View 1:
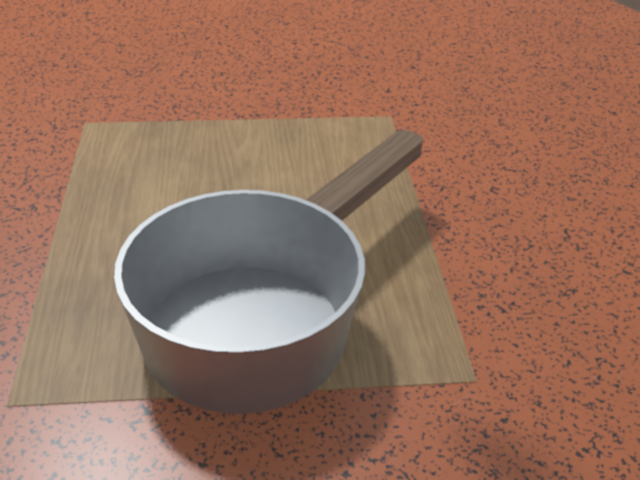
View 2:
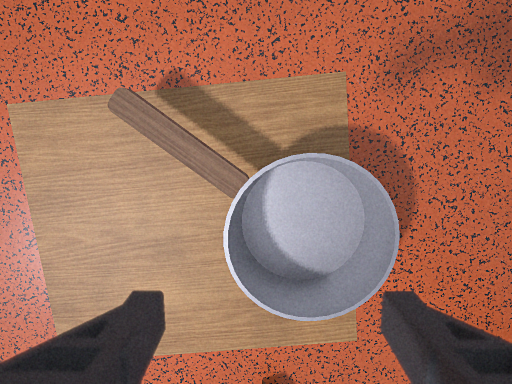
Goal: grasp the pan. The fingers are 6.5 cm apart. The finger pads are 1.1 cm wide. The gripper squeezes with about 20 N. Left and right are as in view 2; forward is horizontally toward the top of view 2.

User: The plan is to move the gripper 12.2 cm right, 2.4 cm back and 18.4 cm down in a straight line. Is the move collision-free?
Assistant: Yes
